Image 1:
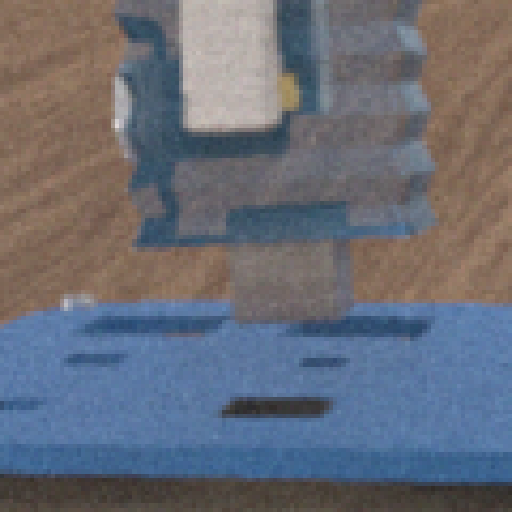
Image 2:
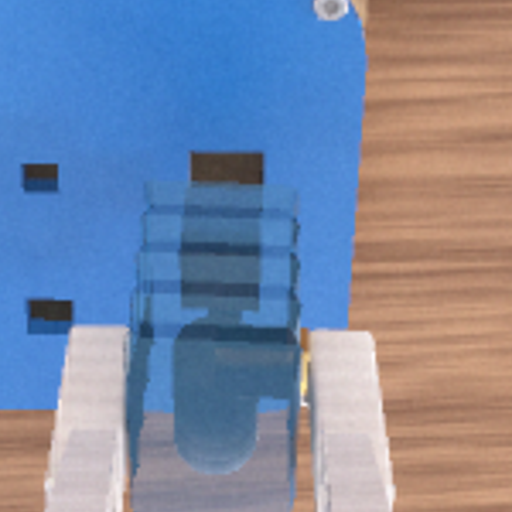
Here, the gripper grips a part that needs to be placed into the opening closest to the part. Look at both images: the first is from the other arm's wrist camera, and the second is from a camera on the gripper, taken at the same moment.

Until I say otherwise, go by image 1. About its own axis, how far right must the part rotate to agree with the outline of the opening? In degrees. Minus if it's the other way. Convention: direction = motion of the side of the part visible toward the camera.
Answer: 0

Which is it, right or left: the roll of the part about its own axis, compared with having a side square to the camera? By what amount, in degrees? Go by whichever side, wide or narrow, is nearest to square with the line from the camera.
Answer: 11 degrees left

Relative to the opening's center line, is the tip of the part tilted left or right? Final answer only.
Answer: Right

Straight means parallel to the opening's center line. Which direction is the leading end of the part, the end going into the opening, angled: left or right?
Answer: right
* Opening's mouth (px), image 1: (276, 407)
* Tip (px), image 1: (295, 318)
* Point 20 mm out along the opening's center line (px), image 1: (272, 207)
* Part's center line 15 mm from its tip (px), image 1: (284, 166)
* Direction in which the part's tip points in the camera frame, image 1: [0.07, 0.96, 0.26]
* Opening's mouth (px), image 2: (226, 181)
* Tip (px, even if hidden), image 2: (223, 215)
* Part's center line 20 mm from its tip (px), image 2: (216, 341)
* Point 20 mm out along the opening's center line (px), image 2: (225, 289)
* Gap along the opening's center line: 9 mm
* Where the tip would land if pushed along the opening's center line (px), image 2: (224, 170)
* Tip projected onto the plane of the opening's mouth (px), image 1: (297, 407)
